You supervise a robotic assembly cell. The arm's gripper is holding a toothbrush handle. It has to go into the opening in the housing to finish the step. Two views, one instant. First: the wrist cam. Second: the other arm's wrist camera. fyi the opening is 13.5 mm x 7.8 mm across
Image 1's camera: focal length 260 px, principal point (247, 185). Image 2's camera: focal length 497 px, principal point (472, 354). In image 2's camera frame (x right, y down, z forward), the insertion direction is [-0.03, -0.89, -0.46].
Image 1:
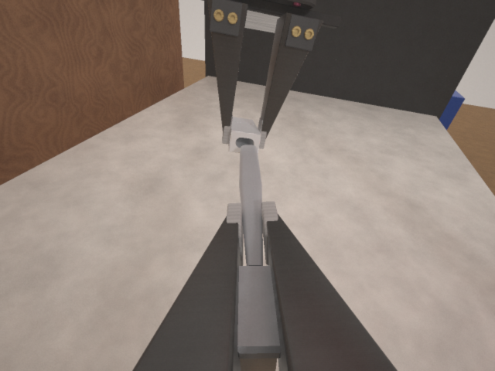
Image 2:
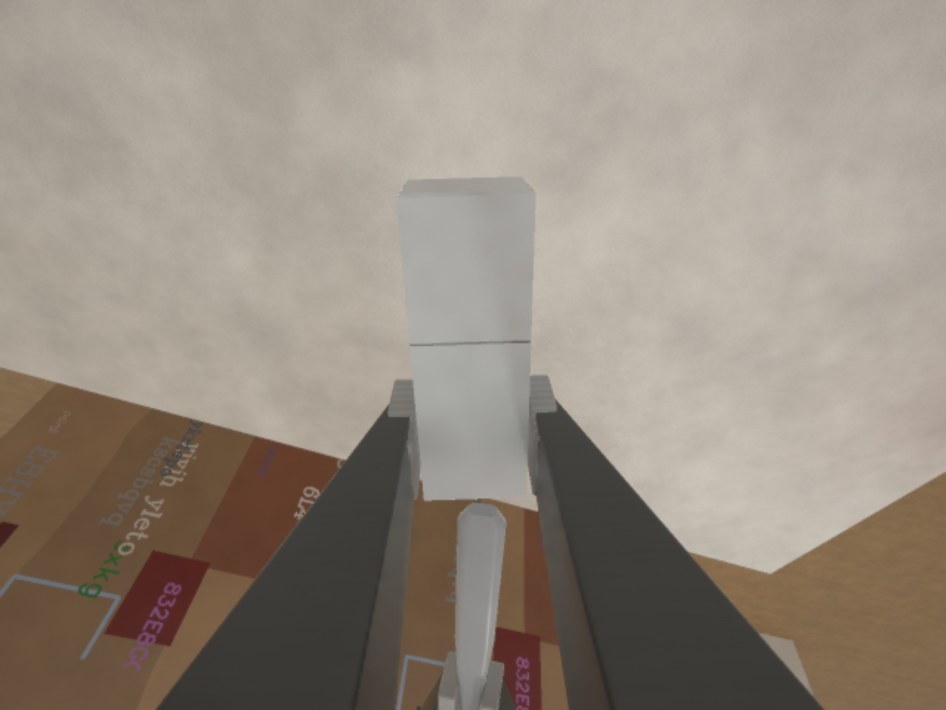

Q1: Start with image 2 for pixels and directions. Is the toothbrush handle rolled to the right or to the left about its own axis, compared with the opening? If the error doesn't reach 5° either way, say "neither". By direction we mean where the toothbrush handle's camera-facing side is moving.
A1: left
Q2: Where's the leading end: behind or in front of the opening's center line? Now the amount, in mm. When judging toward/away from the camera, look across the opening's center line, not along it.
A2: in front, 0.2 mm
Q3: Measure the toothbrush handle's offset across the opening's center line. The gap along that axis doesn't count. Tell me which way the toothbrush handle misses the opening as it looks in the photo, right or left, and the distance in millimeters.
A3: Right, 1.7 millimeters
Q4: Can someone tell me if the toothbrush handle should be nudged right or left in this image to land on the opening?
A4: It should be nudged left.
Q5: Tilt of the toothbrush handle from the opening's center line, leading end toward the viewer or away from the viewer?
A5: toward
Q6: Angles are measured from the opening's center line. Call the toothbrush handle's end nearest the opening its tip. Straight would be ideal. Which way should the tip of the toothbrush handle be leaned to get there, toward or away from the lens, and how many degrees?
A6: Away from the lens, 5°
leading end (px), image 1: (248, 147)
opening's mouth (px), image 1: (244, 143)
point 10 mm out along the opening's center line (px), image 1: (246, 147)
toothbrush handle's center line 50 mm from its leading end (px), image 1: (250, 181)
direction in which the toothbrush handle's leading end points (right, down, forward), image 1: [-0.01, -0.48, 0.88]
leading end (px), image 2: (482, 509)
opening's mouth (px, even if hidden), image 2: (474, 475)
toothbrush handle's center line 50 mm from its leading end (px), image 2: (475, 628)
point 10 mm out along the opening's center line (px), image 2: (475, 508)
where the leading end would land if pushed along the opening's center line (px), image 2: (481, 475)
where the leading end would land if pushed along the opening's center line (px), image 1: (247, 143)
